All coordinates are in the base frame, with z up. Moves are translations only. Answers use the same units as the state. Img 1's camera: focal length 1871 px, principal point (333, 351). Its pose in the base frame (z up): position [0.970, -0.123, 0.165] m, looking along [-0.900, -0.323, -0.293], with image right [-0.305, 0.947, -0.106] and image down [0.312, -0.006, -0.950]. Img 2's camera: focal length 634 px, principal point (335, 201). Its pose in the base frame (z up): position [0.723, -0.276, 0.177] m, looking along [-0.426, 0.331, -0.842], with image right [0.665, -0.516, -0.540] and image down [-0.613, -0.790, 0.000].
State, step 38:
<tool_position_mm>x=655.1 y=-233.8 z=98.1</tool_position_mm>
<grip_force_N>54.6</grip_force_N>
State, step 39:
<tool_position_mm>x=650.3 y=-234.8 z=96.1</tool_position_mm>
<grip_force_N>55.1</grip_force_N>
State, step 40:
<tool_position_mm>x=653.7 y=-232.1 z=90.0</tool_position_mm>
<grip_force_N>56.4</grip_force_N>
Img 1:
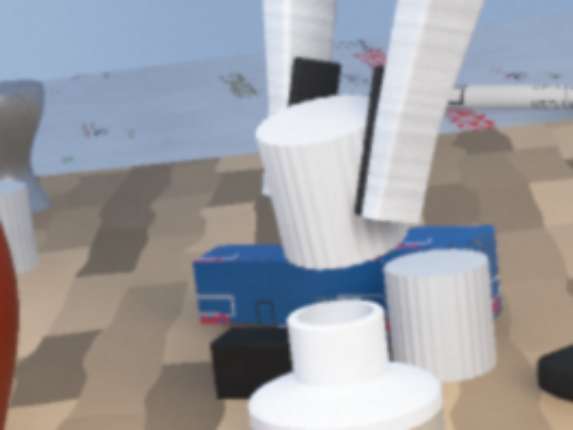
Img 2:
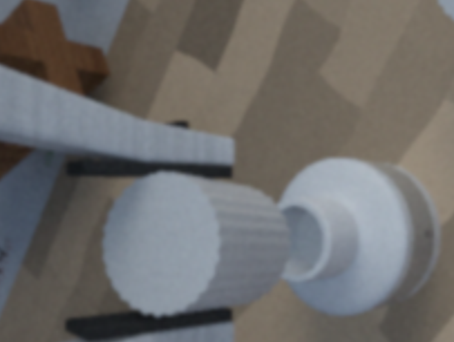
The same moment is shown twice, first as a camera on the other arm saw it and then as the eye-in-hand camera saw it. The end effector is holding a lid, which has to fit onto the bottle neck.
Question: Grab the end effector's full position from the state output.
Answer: x=653.7 y=-232.1 z=90.0
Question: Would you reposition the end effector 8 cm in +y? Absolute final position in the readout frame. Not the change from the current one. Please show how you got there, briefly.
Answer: Now at x=653.7 y=-232.1 z=90.0
Move by x=0.0 y=80.0 z=0.0
x: 653.7 + 0.0 = 653.7
y: -232.1 + 80.0 = -152.1
z: 90.0 + 0.0 = 90.0
=> x=653.7 y=-152.1 z=90.0
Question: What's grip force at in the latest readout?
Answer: 56.4 N
